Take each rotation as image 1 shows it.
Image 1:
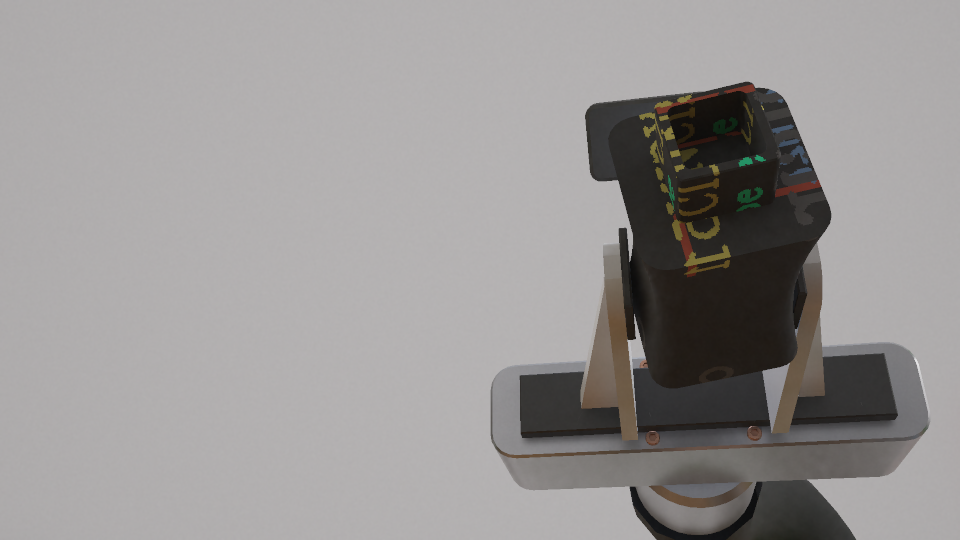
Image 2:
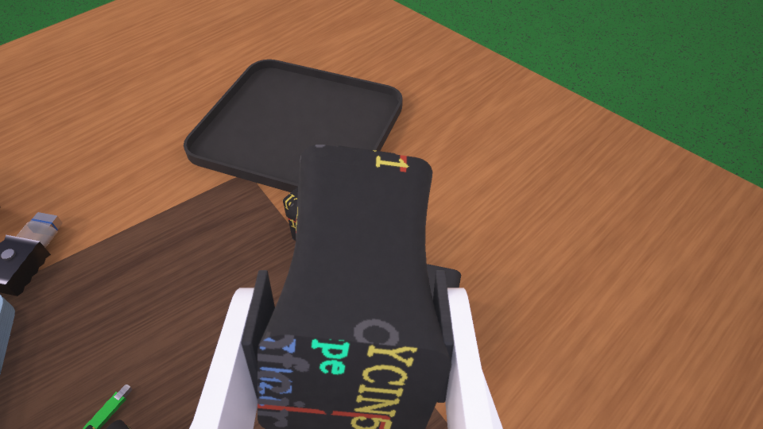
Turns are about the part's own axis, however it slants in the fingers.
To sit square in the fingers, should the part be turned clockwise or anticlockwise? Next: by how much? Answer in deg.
9° clockwise

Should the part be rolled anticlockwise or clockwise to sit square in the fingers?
clockwise

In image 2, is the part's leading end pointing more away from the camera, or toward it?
away
